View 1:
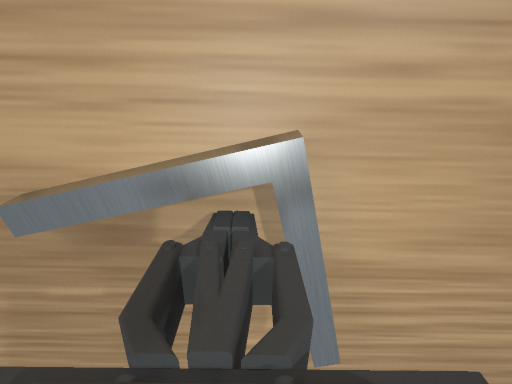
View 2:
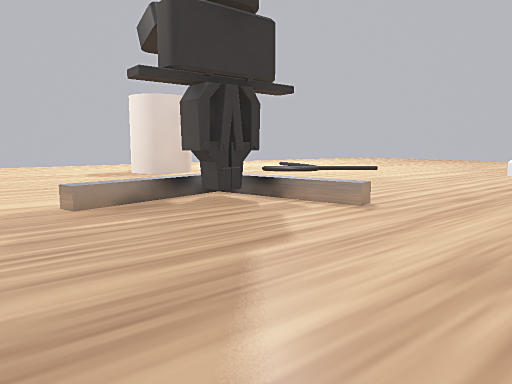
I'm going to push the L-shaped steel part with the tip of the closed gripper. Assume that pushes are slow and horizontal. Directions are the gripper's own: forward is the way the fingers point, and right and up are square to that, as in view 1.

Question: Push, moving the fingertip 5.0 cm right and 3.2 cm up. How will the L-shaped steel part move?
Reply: It slides along with almost no turn.

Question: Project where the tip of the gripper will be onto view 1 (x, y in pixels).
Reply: (343, 174)
